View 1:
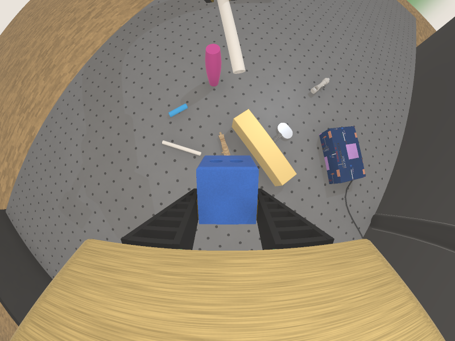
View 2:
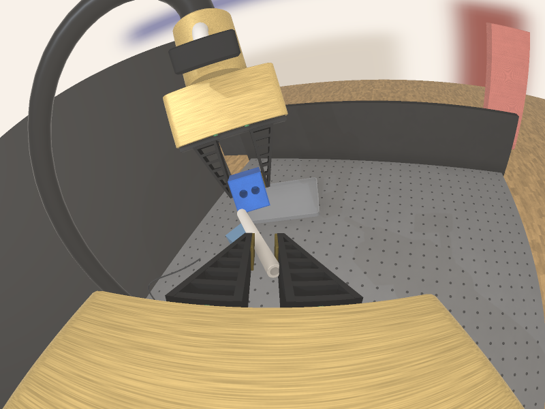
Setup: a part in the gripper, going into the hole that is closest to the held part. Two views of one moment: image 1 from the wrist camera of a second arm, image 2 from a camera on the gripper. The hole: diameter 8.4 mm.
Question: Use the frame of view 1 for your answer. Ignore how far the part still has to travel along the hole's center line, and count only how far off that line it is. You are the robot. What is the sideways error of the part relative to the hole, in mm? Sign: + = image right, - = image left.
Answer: +1.5 mm
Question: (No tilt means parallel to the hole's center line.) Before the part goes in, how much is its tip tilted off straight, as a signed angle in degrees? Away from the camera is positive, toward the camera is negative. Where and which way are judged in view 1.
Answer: -3°
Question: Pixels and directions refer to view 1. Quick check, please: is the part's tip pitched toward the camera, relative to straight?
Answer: Yes
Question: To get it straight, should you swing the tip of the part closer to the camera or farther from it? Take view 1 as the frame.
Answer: farther
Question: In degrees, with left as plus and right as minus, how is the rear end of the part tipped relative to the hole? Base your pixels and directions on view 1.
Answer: +11°
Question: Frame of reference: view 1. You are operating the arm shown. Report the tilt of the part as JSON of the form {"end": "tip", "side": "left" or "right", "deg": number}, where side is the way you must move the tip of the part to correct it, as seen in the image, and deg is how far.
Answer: {"end": "tip", "side": "left", "deg": 11}
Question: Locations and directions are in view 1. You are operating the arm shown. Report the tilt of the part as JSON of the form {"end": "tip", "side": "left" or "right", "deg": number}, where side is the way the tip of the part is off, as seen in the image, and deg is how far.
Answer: {"end": "tip", "side": "right", "deg": 11}
